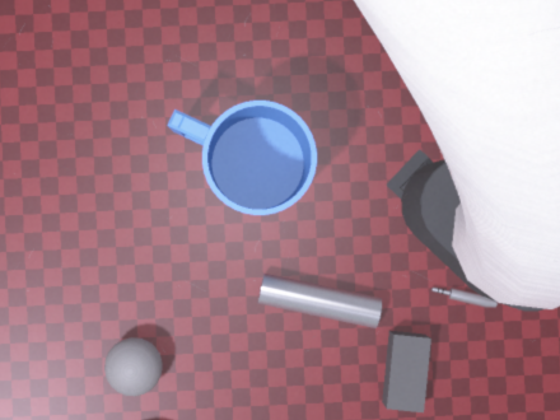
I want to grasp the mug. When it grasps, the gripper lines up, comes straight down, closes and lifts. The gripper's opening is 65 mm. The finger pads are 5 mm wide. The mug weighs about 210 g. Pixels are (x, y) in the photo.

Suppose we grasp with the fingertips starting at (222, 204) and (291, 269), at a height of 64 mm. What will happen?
A finger hits the mug on the way in.
